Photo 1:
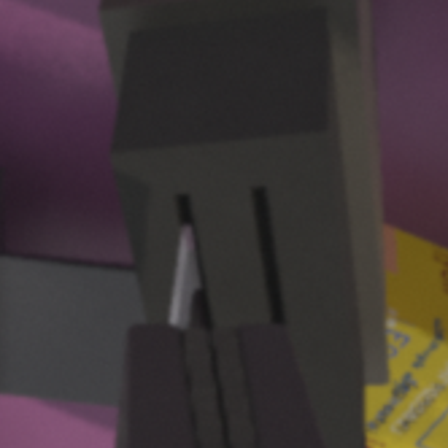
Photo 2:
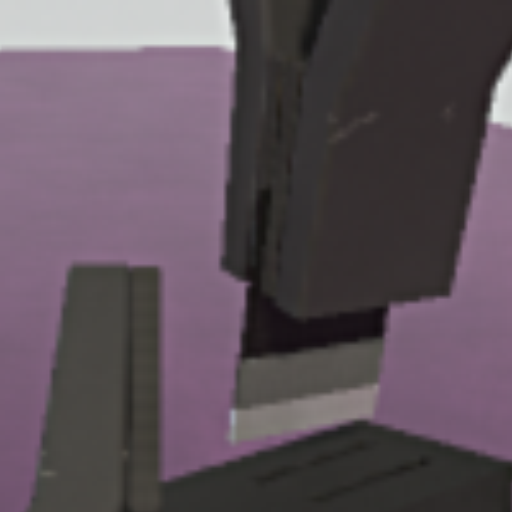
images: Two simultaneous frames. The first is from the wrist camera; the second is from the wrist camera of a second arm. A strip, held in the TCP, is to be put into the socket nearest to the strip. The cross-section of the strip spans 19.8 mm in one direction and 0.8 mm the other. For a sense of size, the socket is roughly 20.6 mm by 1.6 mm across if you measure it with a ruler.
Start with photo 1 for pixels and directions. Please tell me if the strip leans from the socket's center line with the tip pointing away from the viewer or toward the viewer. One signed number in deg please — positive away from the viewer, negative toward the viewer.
-1
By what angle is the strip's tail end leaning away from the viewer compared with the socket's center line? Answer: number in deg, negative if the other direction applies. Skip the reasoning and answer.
1
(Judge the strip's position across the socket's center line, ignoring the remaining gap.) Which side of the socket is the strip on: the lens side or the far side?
the far side
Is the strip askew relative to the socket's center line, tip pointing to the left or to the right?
left
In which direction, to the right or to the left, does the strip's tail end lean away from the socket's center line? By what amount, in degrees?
right, 9°
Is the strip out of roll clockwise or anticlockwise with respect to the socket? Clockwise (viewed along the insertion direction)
clockwise
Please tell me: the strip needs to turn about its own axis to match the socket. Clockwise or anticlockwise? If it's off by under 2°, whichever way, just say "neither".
anticlockwise
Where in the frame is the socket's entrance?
(194, 268)
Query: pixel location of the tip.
(177, 292)
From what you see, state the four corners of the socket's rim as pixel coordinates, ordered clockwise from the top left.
(173, 196), (188, 195), (213, 335), (200, 335)
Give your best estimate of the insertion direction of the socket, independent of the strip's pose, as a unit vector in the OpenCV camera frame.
[0.17, -0.69, 0.71]
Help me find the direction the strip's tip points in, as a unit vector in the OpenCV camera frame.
[0.00, -0.71, 0.70]
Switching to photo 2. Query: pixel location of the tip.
(302, 427)
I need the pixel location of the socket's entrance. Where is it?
(314, 461)
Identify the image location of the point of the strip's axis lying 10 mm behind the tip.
(313, 347)
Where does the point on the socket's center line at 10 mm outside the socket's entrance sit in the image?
(318, 376)
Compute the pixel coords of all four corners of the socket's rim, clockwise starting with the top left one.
(249, 479), (364, 440), (375, 444), (260, 482)
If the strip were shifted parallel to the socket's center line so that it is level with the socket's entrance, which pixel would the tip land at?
(301, 458)
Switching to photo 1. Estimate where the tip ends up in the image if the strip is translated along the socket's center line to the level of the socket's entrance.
(179, 271)
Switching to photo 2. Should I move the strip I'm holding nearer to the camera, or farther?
I should move it nearer.
